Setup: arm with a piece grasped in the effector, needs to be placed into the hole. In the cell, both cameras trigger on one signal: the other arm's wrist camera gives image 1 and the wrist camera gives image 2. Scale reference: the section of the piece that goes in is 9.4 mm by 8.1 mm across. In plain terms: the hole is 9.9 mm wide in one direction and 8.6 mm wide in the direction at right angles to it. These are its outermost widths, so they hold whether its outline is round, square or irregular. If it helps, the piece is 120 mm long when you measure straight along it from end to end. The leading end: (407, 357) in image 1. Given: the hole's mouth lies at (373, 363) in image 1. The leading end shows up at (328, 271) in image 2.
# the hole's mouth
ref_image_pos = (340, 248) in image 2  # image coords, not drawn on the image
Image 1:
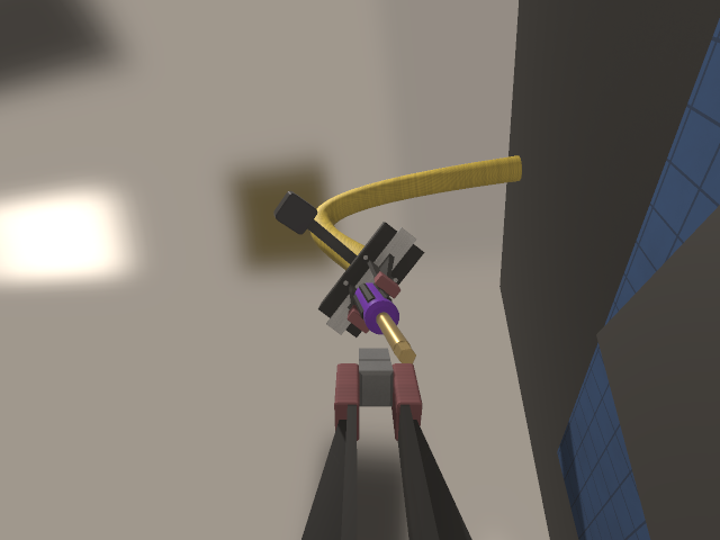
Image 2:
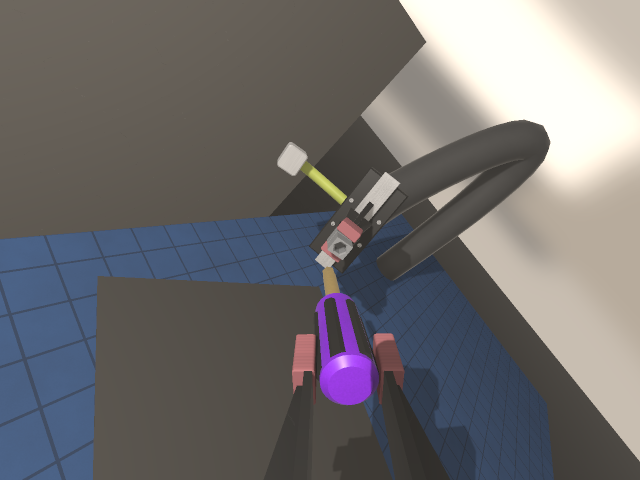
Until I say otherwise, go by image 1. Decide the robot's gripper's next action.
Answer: Tilt the piece's back end 7° right and 2° to the far side, pivoting on its leading end. Turn it 22° clockwise, as seen from its back end. Move the piece 16.4 mm left and 5.4 mm to the near side. Then guide it straight in.
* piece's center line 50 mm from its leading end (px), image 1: (386, 323)
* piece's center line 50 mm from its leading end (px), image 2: (334, 301)
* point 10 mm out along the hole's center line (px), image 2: (340, 254)
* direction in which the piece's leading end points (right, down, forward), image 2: [-0.03, -0.26, 0.97]
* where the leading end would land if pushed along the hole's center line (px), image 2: (328, 265)
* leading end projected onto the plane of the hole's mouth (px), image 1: (410, 366)
